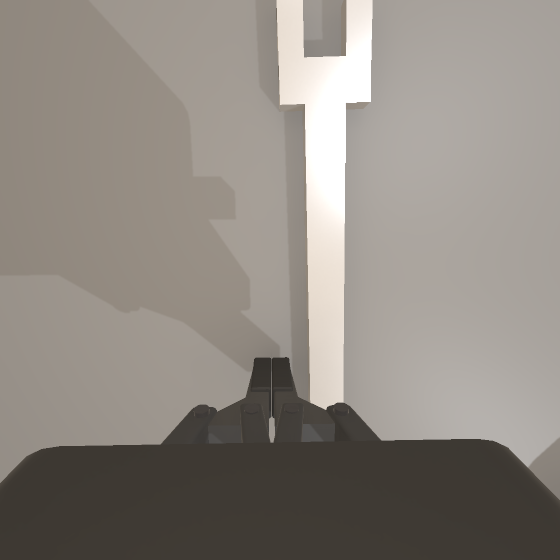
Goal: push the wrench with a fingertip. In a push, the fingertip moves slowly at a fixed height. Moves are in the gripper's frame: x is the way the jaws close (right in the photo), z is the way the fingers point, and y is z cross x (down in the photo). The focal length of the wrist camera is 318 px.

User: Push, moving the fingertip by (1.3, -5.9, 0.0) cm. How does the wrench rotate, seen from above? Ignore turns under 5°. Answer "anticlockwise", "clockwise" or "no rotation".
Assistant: no rotation
